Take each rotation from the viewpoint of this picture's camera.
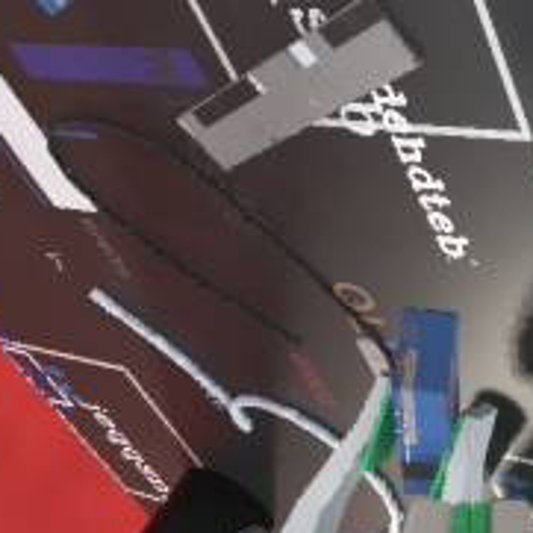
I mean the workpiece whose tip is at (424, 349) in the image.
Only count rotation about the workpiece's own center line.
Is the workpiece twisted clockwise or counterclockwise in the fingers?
counterclockwise
